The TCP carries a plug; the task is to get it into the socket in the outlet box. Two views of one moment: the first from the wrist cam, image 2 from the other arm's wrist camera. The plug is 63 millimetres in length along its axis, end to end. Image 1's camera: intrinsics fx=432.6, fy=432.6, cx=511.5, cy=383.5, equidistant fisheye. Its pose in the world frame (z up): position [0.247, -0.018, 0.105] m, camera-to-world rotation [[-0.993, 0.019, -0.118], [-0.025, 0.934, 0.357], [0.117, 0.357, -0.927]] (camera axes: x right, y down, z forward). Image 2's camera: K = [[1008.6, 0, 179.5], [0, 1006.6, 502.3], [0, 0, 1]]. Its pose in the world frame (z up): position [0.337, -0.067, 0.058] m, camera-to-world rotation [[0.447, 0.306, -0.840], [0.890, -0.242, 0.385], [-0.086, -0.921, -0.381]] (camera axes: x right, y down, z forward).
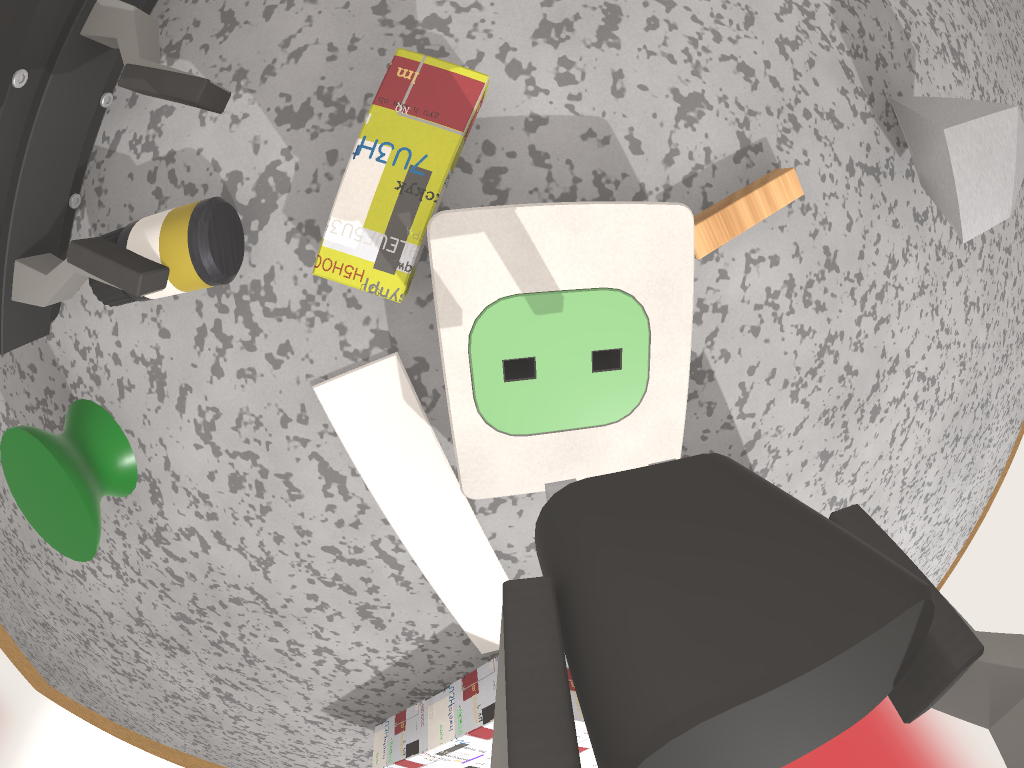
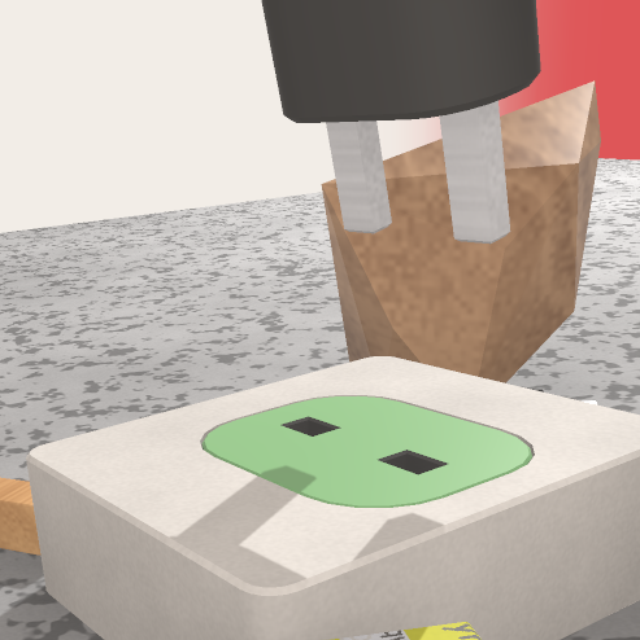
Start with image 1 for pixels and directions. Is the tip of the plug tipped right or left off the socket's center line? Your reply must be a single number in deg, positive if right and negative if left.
1

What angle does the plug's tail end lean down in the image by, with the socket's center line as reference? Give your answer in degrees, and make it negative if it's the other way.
-11

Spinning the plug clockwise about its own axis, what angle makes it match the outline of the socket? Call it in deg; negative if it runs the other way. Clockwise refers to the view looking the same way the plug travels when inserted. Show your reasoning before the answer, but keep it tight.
Across its tip, its midline runs from x=545, y=491 to x=674, y=466
Matched to the socket, that would run from x=544, y=489 to x=674, y=468
So it's rolled about 2° counterclockwise
=> 2

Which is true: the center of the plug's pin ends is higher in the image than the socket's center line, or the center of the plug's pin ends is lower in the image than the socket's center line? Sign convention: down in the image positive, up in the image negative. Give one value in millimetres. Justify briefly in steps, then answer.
Tip at x=612, y=479, socket at x=564, y=364
Gap along the axis ≈ 27.3 mm
Pushed straight in, it lands at x=579, y=421
Its miss has a component of 58.0 px down in the image
Scale that way ≈ 3.69 px/mm
Offset = 58.0 / 3.69 = 15.7 mm
=> 15.7

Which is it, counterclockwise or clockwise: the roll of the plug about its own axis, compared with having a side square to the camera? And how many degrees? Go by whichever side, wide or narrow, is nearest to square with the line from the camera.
32° clockwise
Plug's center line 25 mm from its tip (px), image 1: x=660, y=538
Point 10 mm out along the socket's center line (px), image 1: x=574, y=379
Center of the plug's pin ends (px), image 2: x=422, y=233
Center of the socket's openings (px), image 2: x=358, y=443
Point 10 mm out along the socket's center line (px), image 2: x=357, y=376
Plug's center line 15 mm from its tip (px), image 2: x=407, y=128
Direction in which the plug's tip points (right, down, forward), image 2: [0.25, 0.85, 0.47]
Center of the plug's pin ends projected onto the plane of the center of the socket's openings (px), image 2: x=421, y=412

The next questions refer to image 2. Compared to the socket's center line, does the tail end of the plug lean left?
Yes

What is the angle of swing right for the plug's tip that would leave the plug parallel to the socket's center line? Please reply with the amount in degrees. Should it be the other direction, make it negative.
-8
